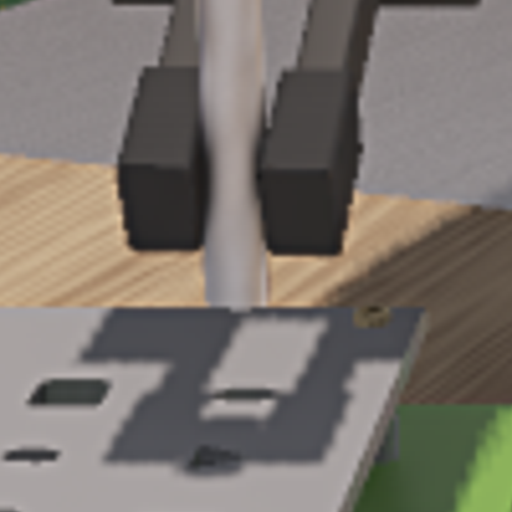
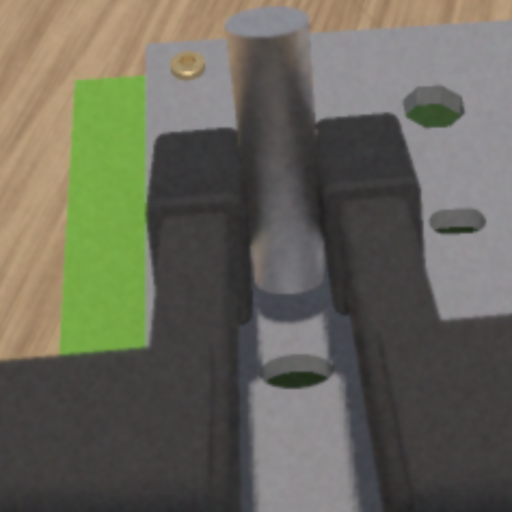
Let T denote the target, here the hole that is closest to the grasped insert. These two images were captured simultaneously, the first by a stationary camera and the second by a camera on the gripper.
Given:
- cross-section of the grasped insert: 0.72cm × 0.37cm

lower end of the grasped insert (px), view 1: (236, 303)
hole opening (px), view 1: (245, 394)
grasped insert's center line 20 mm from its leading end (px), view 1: (232, 126)
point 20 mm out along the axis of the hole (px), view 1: (235, 224)
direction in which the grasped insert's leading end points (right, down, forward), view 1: [0.04, 0.92, 0.39]
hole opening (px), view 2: (296, 370)
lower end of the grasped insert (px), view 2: (290, 279)
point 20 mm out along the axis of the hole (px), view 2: (291, 248)
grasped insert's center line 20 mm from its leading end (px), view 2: (278, 149)
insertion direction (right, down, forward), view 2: [0.03, 0.73, 0.68]
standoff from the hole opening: 11.8 mm
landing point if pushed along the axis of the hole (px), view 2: (292, 348)
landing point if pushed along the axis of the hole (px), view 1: (242, 403)

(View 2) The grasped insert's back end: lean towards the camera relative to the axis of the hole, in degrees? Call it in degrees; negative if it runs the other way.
3

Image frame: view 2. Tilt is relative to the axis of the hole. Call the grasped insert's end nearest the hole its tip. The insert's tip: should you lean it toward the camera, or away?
toward

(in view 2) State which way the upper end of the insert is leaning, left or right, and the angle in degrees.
Left, 2 degrees

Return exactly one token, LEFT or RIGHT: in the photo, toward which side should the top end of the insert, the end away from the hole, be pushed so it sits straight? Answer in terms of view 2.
RIGHT

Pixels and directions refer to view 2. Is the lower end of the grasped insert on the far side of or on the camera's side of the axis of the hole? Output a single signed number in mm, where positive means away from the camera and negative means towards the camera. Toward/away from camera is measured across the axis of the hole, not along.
2.9

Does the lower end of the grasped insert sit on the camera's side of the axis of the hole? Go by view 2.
no

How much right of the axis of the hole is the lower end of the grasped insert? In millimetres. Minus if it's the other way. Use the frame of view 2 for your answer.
-0.3

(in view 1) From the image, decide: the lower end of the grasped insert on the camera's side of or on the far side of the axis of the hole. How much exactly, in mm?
2.9 mm to the camera's side

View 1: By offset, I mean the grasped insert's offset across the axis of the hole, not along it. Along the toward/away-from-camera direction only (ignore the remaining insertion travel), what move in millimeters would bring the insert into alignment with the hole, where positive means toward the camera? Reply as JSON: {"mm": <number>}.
{"mm": -2.9}
